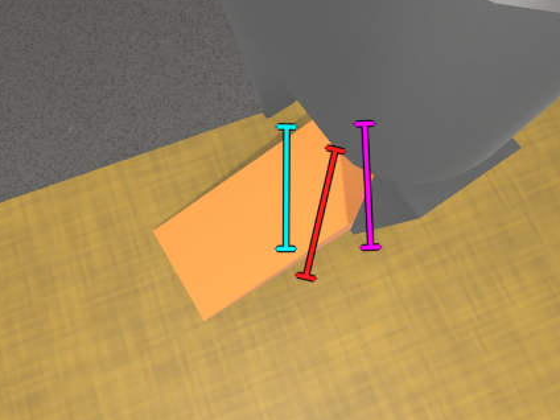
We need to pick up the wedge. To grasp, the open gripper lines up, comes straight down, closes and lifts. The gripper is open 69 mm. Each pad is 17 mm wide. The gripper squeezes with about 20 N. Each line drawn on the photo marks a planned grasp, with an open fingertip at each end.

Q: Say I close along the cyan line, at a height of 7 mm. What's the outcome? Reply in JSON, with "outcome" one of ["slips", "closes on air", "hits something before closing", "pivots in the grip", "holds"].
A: {"outcome": "hits something before closing"}
